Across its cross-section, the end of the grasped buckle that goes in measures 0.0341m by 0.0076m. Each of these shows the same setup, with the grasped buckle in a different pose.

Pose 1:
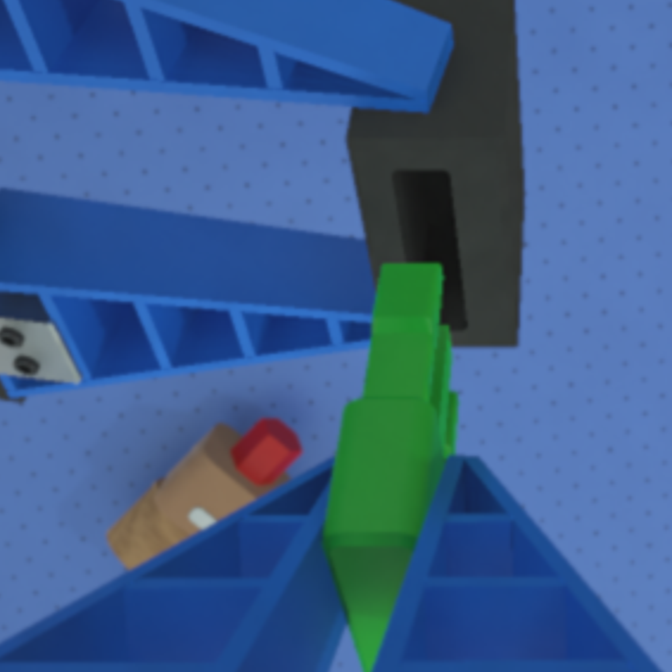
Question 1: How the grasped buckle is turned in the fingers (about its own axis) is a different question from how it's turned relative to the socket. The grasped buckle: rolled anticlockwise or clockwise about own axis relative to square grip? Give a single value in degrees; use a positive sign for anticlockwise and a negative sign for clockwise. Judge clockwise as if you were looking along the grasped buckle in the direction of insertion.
0.0
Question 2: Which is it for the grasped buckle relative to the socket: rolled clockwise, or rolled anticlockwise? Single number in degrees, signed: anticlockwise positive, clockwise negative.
0.0
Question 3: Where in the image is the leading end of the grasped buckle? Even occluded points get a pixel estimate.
[422, 338]
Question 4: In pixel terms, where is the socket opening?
[432, 256]

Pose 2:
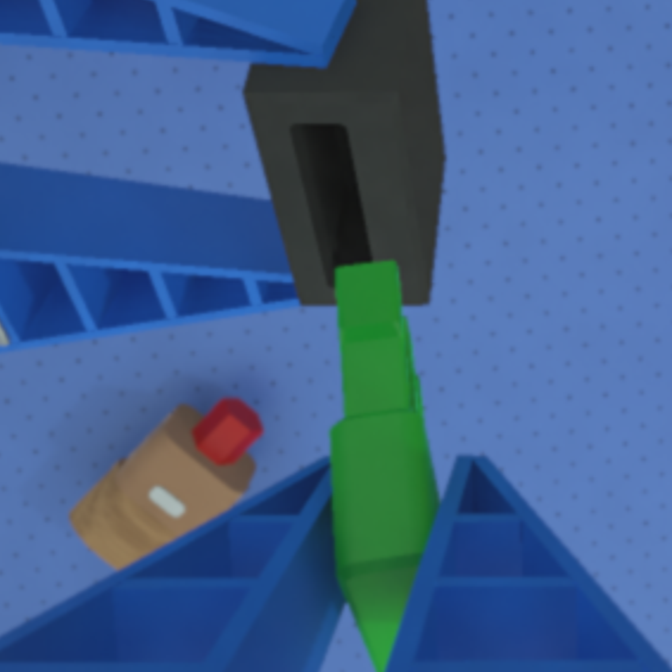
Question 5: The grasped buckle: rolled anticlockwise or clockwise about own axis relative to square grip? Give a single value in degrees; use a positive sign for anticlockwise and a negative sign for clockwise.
-0.5
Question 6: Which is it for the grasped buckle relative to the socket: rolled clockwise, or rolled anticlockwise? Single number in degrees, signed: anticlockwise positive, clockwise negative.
0.0
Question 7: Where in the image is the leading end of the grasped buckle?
[381, 331]
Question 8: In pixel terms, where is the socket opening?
[336, 211]

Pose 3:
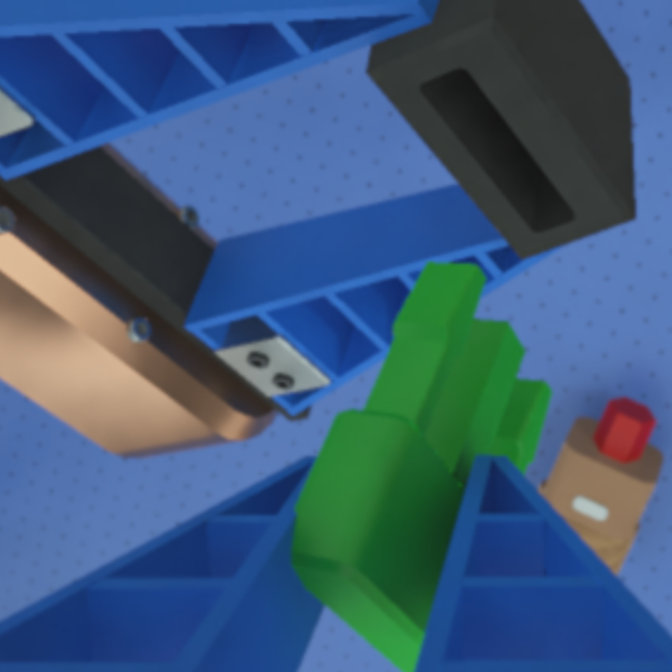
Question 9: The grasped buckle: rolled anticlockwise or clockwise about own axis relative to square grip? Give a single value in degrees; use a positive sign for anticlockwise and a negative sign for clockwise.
17.0
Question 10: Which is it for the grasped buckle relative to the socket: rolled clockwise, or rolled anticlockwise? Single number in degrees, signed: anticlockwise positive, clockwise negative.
-11.7
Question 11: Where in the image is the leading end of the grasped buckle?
[493, 331]
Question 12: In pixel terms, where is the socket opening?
[502, 156]
